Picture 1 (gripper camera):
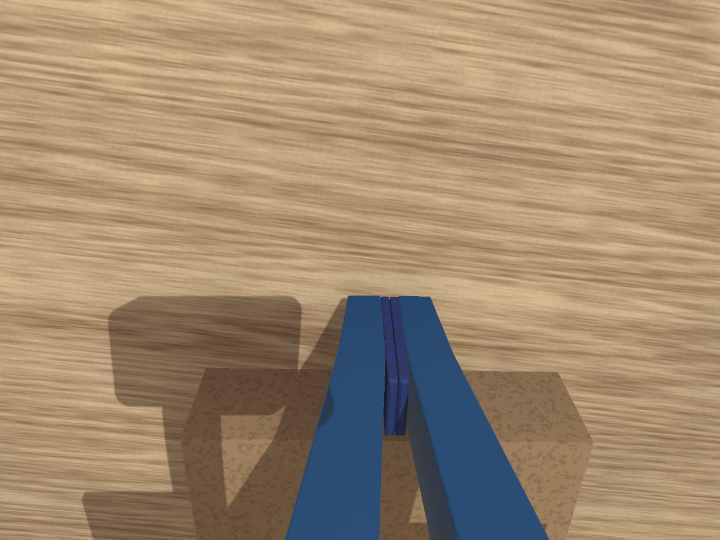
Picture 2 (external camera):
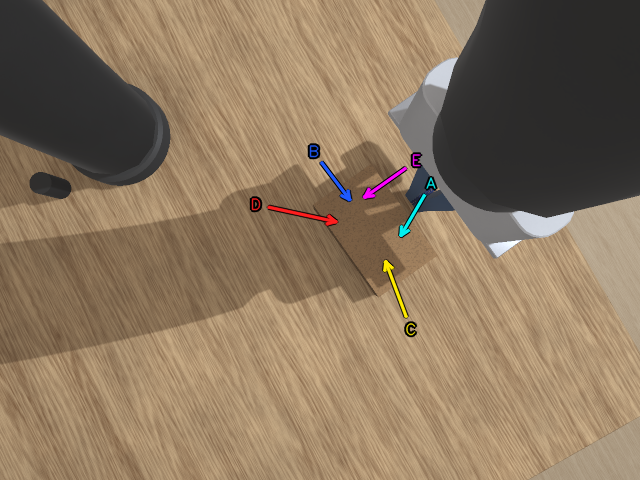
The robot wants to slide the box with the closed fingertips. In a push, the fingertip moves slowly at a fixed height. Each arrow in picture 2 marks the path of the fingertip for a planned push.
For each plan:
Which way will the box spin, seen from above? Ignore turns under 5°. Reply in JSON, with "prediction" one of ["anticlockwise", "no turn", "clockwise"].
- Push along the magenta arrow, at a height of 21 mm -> {"prediction": "anticlockwise"}
